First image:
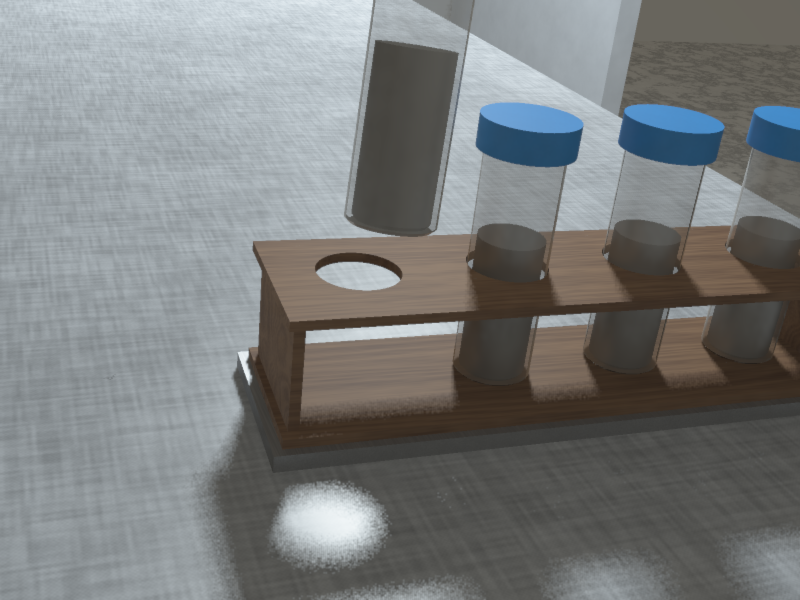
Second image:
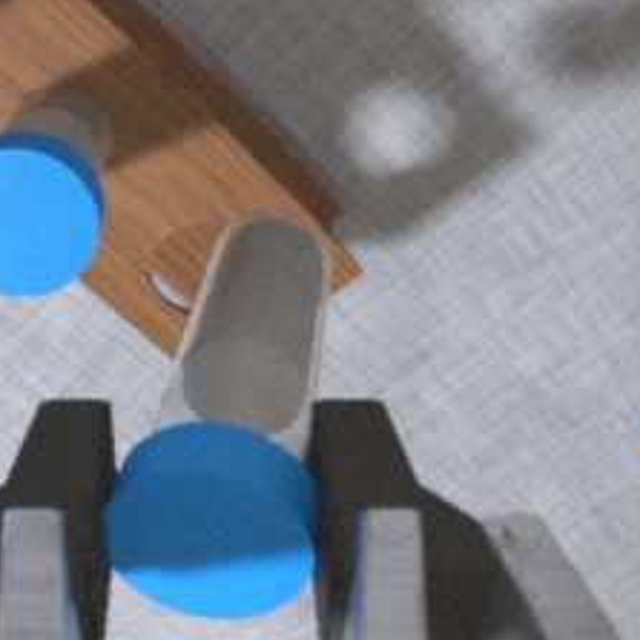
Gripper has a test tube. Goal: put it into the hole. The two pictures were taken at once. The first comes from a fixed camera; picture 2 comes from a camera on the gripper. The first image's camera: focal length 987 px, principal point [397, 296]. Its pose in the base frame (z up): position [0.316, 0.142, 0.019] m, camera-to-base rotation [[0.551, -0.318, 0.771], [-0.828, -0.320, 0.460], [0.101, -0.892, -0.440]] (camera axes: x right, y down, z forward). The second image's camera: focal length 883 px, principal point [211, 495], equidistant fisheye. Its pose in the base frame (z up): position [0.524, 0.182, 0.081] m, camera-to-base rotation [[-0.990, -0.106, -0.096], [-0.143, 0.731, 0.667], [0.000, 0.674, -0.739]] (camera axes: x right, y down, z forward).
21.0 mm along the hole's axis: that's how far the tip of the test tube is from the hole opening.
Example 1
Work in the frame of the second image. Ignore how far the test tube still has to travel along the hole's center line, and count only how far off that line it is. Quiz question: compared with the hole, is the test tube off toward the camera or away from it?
Toward it
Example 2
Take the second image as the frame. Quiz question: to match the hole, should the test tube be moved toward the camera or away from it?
Away from it
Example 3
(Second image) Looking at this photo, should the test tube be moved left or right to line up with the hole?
It should be moved left.
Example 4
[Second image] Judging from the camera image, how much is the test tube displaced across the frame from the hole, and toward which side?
14.4 mm toward the right
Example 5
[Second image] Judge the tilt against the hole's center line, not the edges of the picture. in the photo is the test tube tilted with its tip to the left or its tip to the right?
right
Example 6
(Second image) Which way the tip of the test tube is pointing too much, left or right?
It points too much to the right.
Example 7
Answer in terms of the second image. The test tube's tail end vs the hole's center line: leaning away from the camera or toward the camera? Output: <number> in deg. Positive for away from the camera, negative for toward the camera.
0.8
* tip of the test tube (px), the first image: [390, 225]
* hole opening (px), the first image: [358, 270]
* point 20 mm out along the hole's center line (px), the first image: [365, 199]
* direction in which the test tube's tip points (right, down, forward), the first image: [-0.15, 0.95, 0.29]
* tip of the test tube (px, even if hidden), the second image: [273, 260]
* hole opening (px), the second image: [202, 271]
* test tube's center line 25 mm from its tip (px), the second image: [257, 330]
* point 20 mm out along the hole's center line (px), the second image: [202, 318]
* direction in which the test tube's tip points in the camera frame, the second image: [0.17, -0.68, 0.71]
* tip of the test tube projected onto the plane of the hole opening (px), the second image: [267, 215]
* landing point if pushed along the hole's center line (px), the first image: [381, 303]
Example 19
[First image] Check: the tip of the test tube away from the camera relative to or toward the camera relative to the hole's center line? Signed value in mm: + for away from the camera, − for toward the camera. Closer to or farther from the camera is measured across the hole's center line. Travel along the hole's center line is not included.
-17.9
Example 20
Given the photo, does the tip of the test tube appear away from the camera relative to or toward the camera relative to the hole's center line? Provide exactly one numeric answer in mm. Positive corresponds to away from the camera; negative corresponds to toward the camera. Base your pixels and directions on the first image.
-17.9
